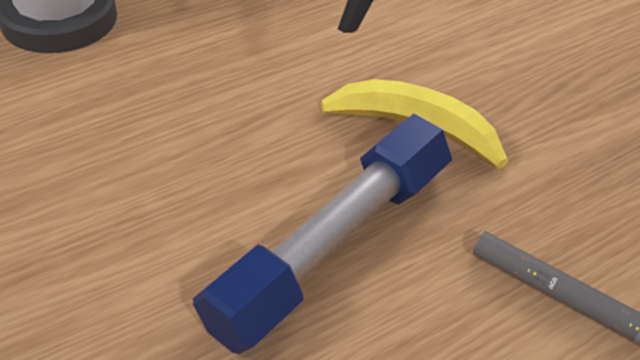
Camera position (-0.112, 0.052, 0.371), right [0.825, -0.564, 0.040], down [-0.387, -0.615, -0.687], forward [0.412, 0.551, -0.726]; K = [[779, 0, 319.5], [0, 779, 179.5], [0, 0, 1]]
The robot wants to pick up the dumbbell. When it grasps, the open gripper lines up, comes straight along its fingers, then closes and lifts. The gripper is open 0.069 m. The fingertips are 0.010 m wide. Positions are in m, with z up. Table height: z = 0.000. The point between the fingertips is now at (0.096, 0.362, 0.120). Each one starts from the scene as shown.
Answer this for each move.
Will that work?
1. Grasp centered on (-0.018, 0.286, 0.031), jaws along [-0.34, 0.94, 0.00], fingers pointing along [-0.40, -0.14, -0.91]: No.
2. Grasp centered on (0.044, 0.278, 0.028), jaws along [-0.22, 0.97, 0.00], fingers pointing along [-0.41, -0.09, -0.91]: No.
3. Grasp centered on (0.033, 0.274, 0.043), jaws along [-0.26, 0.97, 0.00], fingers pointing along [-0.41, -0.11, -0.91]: No.
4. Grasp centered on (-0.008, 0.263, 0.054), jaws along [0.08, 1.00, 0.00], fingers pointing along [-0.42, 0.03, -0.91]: No.
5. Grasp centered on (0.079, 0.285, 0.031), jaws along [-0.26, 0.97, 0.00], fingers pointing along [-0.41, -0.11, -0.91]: No.
